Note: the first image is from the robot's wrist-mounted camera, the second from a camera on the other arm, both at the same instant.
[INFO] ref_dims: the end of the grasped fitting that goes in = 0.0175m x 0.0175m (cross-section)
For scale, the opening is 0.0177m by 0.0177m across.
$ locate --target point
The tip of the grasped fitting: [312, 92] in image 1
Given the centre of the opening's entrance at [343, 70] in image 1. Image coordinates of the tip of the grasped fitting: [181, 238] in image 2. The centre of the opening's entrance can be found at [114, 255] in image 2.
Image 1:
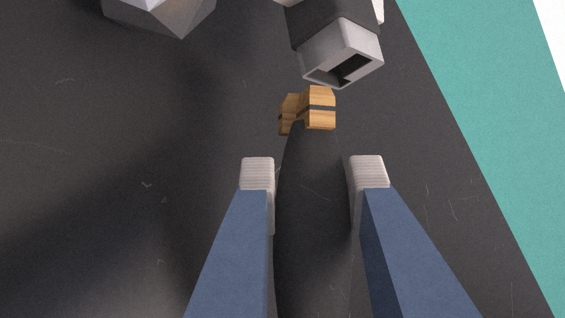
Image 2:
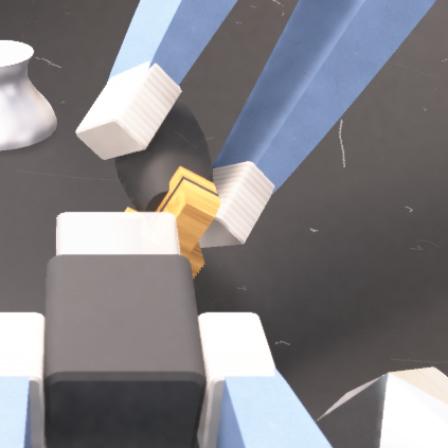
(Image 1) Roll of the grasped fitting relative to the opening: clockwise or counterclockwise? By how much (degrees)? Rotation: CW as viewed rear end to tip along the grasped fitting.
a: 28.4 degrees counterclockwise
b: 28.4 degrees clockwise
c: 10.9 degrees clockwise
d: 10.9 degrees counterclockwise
a
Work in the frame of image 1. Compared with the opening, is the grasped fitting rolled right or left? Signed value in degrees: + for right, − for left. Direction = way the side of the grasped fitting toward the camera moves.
-28.4
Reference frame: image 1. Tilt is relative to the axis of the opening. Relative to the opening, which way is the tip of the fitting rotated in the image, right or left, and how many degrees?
Right, 12.1 degrees
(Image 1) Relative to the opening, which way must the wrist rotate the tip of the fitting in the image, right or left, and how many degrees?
Left, 12.1 degrees
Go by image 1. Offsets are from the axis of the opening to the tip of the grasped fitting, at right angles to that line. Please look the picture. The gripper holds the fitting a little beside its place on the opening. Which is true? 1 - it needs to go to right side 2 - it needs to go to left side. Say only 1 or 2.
1
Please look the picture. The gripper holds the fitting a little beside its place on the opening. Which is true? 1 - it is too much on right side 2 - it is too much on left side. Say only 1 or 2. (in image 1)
2
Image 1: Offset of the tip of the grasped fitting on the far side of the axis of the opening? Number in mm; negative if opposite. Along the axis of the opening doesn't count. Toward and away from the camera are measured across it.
-8.5
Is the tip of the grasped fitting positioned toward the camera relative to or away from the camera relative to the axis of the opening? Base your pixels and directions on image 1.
Toward
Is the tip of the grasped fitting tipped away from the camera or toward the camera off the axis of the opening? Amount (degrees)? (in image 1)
Toward, 8.9 degrees
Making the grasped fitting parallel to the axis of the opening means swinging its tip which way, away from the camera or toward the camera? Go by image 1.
Away
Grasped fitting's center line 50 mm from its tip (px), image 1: [312, 253]
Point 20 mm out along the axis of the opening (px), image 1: [356, 124]
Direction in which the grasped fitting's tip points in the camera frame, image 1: [0.01, -0.99, 0.14]
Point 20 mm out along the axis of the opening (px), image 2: [110, 185]
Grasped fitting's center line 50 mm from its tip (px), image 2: [157, 142]
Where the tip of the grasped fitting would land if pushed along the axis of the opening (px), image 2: [185, 272]
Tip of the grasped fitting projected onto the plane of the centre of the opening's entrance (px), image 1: [307, 66]
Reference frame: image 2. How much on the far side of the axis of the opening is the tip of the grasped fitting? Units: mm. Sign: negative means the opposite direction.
6.1
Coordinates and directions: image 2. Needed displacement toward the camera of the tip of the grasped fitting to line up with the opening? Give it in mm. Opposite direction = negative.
6.1
